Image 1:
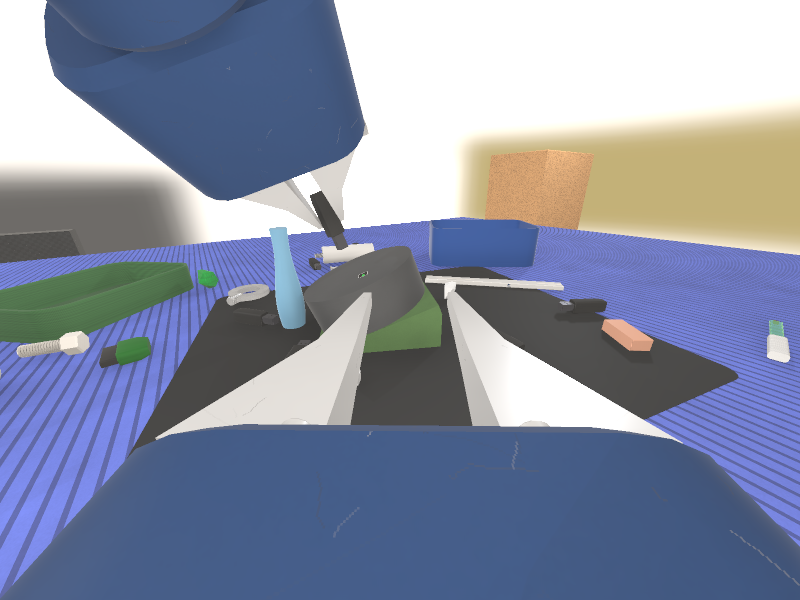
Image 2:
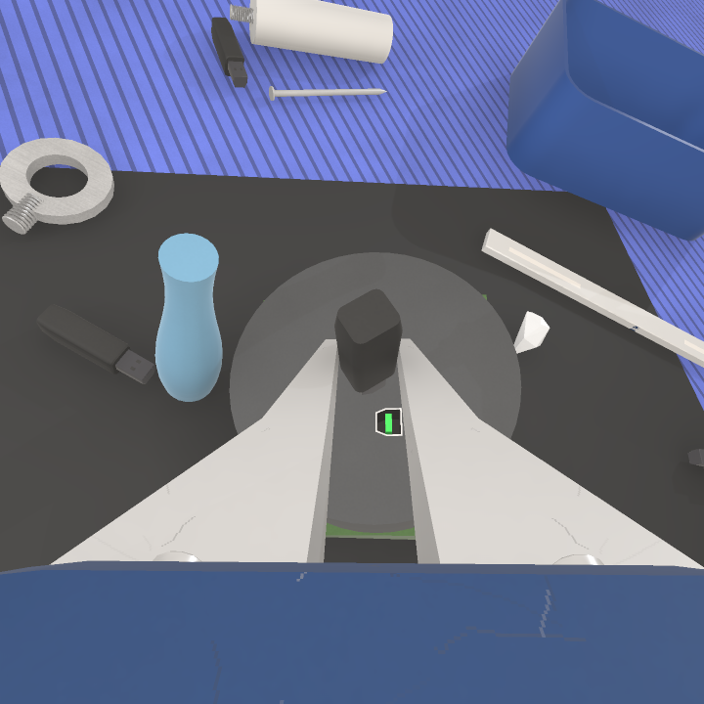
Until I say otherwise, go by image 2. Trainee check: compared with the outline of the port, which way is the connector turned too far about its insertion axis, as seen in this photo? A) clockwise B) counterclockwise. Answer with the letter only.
B
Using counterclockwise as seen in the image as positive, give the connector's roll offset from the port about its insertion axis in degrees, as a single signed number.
32
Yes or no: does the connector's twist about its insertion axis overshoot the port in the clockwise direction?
No
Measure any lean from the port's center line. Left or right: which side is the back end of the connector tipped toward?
Right
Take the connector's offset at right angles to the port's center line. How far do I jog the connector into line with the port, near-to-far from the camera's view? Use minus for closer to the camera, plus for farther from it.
-5.1 mm
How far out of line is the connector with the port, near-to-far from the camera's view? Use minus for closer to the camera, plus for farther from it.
+5.1 mm
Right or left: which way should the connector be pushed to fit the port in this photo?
It should be pushed to the right.
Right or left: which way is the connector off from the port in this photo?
It's off to the left.
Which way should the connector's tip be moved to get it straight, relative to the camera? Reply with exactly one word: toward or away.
toward
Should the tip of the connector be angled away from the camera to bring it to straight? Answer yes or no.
no
